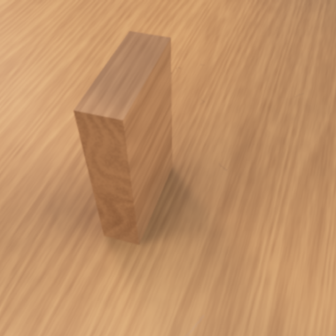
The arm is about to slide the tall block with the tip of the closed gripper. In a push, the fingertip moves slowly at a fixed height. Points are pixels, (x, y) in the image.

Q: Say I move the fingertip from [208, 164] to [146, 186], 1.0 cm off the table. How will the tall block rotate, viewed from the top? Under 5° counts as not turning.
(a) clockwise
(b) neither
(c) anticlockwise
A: c
